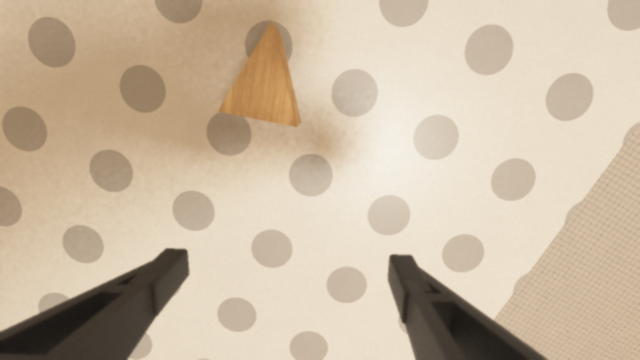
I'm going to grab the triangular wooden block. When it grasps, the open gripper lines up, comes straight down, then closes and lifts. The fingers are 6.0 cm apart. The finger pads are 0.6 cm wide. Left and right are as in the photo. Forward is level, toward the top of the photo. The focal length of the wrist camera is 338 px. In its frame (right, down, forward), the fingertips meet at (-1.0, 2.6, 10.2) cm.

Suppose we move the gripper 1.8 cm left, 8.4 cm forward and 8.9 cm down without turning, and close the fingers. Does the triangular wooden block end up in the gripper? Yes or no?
Yes
